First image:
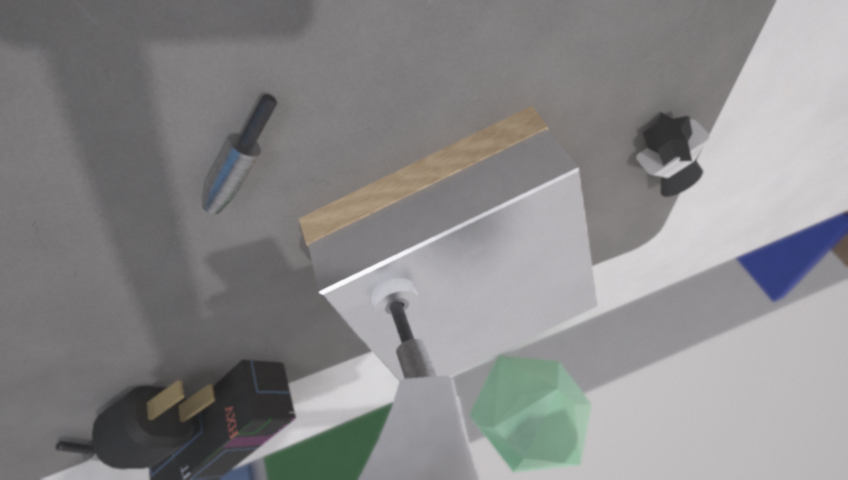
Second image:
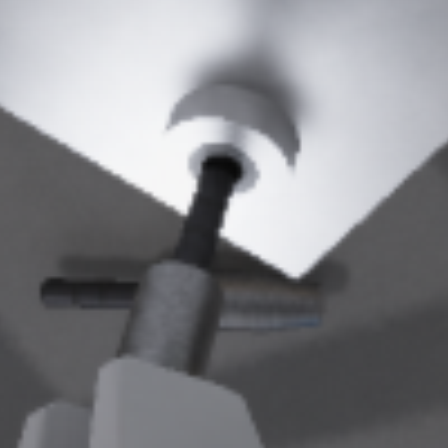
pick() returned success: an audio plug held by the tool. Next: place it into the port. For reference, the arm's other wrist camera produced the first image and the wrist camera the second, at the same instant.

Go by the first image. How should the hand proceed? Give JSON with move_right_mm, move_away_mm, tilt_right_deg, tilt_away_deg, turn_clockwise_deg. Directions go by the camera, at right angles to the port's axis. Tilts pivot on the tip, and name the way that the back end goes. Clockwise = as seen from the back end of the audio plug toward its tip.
{"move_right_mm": 0.3, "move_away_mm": 1.1, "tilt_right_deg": 0, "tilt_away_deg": 0, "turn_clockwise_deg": 0}
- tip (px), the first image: (395, 305)
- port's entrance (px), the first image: (397, 306)
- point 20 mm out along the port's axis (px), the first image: (419, 369)
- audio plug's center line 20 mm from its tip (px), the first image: (417, 368)
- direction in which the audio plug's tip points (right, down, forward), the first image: [-0.31, -0.68, 0.66]
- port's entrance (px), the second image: (223, 169)
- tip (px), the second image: (218, 177)
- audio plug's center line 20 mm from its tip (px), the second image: (165, 347)
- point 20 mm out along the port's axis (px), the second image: (171, 339)
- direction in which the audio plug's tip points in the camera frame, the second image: [0.26, -0.60, 0.76]
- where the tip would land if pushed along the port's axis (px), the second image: (218, 176)
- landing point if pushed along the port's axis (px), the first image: (395, 304)
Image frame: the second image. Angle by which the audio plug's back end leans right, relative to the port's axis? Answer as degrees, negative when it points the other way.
0
